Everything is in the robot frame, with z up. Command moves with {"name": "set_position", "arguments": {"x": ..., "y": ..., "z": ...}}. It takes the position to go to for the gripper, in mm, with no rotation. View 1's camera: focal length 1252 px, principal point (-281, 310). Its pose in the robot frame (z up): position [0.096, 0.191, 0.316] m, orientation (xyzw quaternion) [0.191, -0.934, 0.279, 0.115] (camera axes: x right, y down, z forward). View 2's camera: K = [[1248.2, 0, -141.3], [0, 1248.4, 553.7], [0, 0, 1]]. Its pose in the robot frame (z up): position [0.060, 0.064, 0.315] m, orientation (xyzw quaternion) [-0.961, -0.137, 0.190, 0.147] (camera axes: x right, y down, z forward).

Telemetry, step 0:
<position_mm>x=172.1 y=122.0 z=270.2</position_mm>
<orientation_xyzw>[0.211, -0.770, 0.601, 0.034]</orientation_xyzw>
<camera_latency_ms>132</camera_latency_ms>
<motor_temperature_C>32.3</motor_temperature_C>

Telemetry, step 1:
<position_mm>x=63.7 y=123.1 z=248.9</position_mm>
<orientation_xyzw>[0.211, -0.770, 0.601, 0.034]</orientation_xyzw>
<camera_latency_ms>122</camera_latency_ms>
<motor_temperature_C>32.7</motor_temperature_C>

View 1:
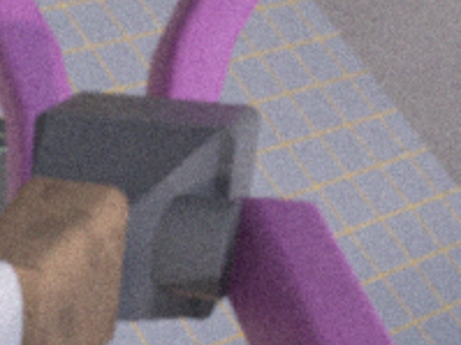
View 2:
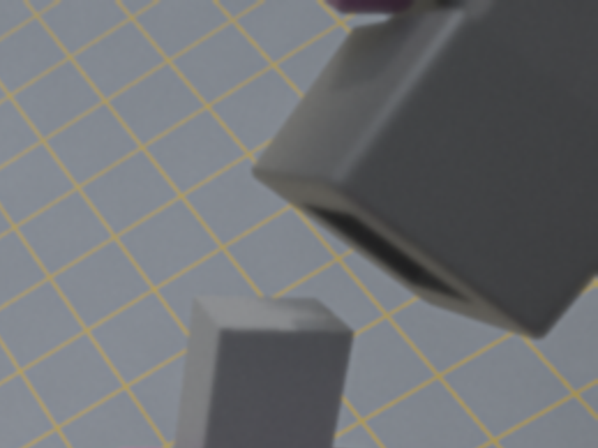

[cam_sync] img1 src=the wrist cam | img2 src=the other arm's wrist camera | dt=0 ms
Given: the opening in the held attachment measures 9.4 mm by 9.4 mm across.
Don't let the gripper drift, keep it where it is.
{"name": "set_position", "arguments": {"x": 63.7, "y": 123.1, "z": 248.9}}
